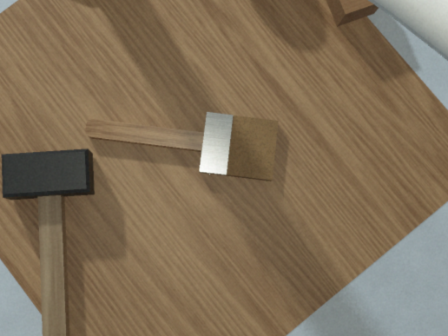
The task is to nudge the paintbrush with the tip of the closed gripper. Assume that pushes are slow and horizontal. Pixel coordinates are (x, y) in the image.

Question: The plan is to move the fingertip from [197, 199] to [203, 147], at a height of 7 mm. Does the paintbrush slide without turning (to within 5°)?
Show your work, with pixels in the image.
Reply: In the image, it goes mostly up.
The center of mass is at [204, 142].
The push's line passes through the center of mass.
Pushing up, through the center of mass, slides it with almost no turn.
Answer: Yes.
